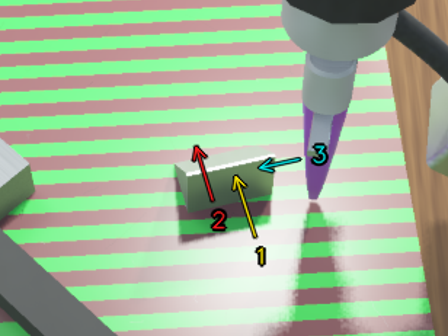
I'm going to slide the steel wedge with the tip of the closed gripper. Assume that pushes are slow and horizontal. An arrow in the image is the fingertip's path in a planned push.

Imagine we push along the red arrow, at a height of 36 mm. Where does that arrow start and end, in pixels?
From (212, 200) to (196, 147)

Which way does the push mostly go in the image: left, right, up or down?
up

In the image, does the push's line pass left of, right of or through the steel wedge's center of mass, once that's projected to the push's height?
Left of it

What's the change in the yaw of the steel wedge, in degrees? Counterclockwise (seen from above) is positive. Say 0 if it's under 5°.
-43
